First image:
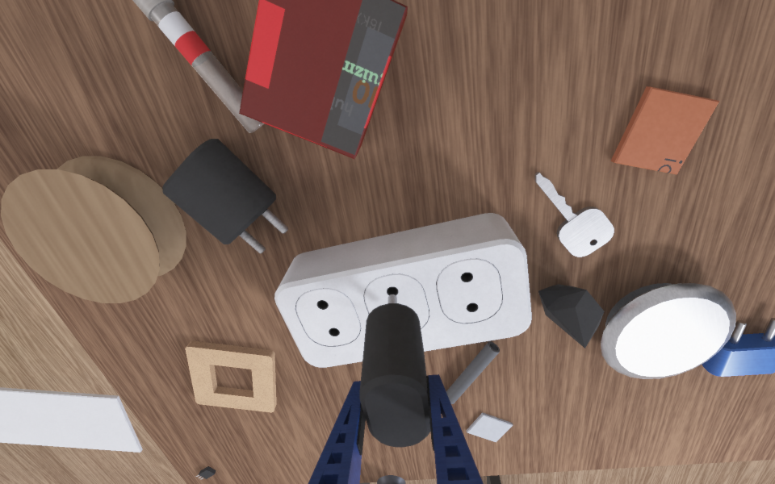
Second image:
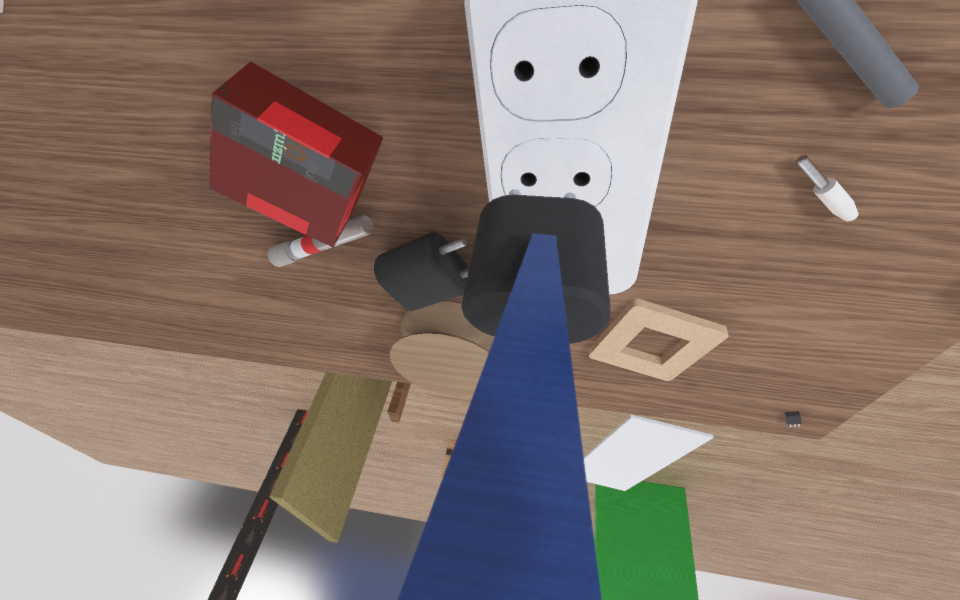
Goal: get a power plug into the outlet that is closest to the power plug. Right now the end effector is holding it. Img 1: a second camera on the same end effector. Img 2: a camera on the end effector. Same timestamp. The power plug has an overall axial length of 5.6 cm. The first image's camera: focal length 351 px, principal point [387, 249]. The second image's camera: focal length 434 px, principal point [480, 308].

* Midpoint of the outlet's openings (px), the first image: [396, 306]
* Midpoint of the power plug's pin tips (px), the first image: [395, 312]
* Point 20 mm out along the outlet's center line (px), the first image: [396, 332]
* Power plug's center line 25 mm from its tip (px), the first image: [395, 351]
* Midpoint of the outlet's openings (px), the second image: [554, 179]
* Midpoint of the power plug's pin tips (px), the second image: [542, 195]
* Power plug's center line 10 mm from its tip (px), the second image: [541, 213]
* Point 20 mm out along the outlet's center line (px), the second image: [551, 214]
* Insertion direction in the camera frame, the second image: [0.17, -0.76, 0.62]
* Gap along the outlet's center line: 9.9 mm
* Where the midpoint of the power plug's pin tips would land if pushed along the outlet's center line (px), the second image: [544, 178]
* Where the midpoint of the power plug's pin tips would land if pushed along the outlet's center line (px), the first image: [395, 300]
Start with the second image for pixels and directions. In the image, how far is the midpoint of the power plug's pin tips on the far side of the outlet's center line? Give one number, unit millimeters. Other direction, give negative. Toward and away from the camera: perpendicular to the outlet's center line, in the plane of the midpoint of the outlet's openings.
0.1
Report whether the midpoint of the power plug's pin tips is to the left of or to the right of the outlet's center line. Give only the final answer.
Left
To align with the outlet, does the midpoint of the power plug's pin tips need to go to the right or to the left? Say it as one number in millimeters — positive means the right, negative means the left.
3.7
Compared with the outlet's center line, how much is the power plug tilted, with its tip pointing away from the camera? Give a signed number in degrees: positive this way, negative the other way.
1
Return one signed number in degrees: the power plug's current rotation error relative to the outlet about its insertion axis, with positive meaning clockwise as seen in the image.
6
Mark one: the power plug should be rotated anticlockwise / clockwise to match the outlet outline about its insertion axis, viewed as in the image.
anticlockwise
